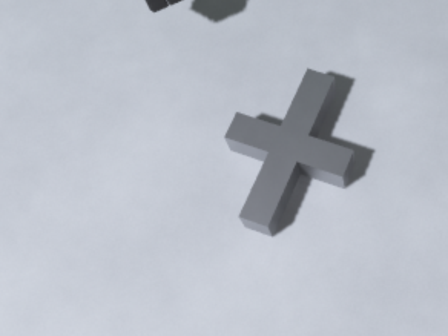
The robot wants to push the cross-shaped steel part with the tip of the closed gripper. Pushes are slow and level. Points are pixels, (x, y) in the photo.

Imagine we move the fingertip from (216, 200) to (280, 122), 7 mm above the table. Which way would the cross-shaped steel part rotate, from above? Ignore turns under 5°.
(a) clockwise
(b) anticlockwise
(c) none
a
